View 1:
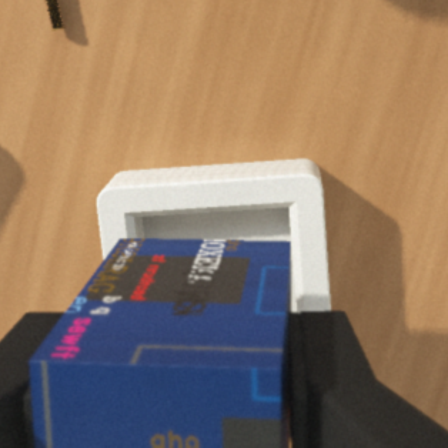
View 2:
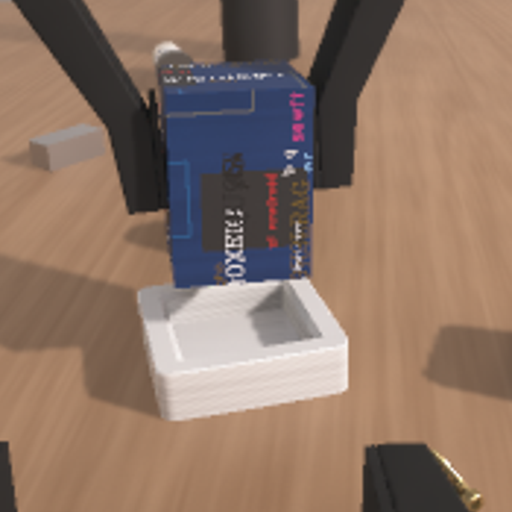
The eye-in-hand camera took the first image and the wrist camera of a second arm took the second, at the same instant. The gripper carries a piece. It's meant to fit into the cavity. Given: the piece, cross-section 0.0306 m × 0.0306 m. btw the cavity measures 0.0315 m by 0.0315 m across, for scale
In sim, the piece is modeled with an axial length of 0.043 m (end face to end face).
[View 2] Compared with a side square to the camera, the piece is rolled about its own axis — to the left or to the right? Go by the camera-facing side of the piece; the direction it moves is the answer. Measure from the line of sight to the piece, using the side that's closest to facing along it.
Right

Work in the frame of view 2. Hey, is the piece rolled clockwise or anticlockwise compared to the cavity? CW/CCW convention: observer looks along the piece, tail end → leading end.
Clockwise

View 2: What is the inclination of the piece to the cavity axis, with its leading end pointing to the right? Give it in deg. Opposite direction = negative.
-2

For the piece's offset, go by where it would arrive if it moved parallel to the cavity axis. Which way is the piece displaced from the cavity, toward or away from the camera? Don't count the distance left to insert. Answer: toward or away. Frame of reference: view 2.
toward
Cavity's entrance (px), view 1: (217, 288)
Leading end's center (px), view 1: (206, 320)
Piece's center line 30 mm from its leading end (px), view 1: (176, 417)
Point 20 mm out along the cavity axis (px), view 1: (207, 336)
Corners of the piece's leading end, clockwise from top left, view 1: (120, 237), (291, 240), (291, 400), (127, 394)
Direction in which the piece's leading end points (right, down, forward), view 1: [0.08, -0.17, 0.98]
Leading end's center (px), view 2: (234, 255)
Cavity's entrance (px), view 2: (235, 314)
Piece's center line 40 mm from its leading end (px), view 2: (230, 89)
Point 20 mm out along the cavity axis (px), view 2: (231, 239)
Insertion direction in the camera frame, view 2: [0.05, 0.93, 0.37]
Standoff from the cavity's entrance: 16.4 mm
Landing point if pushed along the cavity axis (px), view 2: (238, 316)
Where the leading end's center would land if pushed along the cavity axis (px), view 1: (215, 282)
